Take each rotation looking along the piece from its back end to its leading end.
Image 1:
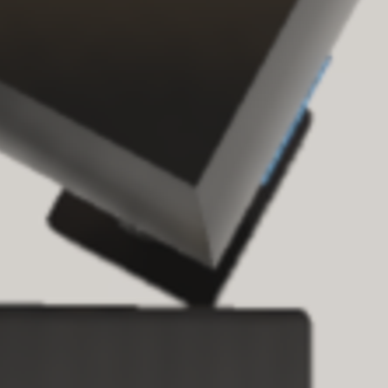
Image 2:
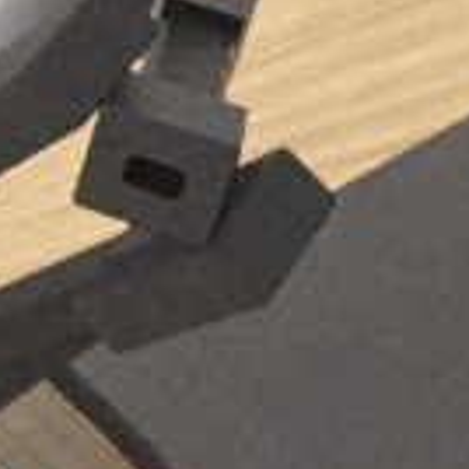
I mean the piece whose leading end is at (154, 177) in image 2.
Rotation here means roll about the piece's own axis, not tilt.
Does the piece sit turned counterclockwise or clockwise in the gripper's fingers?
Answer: clockwise
